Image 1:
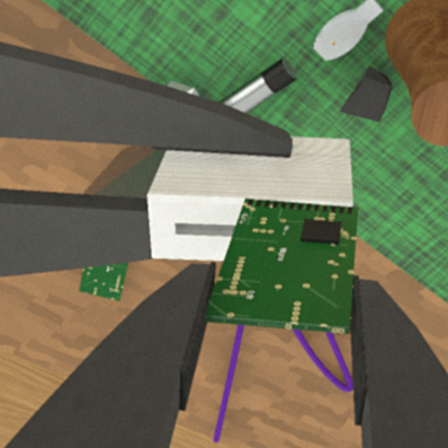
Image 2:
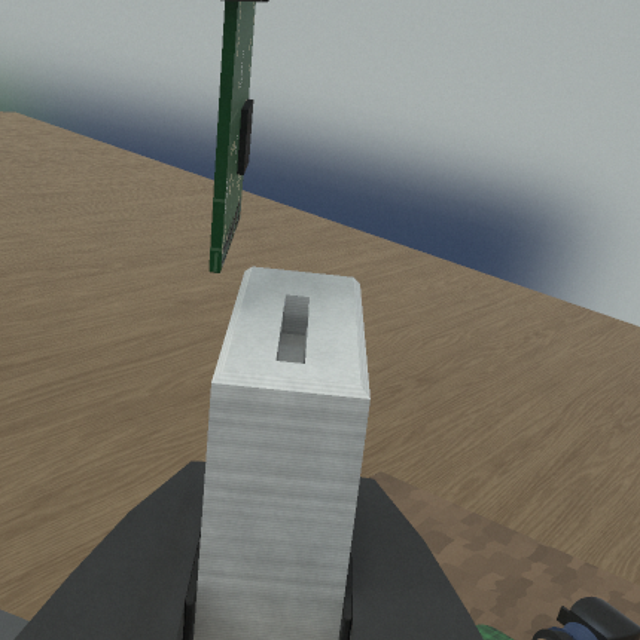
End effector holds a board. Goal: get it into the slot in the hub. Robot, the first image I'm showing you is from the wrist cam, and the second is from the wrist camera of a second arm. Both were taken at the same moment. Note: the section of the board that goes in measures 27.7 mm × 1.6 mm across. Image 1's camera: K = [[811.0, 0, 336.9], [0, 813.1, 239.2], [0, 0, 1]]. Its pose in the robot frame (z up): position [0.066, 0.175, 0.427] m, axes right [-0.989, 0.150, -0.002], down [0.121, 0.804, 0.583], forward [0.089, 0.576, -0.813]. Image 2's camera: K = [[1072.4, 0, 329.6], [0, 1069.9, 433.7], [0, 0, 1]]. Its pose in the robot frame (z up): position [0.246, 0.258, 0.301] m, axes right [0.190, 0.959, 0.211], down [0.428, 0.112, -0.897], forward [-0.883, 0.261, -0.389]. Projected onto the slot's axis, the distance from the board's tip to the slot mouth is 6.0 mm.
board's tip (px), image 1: (301, 205)
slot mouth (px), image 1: (233, 231)
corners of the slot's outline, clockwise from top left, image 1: (174, 222), (291, 227), (290, 239), (175, 234)
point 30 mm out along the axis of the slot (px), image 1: (219, 296)
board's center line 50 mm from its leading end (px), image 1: (276, 325)
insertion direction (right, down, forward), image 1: [-0.01, -0.50, 0.87]
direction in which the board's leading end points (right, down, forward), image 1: [0.06, -0.49, 0.87]
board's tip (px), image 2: (225, 243)
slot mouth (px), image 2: (294, 325)
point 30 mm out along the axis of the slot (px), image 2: (317, 95)
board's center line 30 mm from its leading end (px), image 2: (239, 28)
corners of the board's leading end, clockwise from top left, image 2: (230, 217), (240, 219), (220, 274), (208, 272)
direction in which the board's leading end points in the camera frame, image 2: [-0.11, 0.89, 0.45]
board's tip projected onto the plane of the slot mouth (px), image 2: (222, 283)
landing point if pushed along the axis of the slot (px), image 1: (302, 194)
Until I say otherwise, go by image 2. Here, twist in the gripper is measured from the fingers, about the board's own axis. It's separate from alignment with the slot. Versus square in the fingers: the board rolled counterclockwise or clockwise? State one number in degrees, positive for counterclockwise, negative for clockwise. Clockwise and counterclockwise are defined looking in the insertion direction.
3
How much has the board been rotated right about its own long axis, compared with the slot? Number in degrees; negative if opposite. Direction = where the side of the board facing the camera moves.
-1
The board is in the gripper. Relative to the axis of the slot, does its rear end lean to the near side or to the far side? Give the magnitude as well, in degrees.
near side, 4°
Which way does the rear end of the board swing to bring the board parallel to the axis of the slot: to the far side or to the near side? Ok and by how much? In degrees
far side, 4°
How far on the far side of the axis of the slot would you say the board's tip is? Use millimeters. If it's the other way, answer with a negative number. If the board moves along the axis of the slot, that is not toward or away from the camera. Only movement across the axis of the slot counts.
17.9
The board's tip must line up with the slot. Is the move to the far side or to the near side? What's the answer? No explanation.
near side
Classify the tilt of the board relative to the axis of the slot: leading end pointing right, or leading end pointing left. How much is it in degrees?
0°
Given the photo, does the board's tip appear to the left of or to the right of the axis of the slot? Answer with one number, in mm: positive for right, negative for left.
-10.6
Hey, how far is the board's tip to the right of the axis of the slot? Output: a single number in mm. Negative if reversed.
-10.6
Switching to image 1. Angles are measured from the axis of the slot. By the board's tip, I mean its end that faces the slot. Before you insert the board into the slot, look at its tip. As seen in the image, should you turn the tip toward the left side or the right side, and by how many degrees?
The left side, 4 degrees
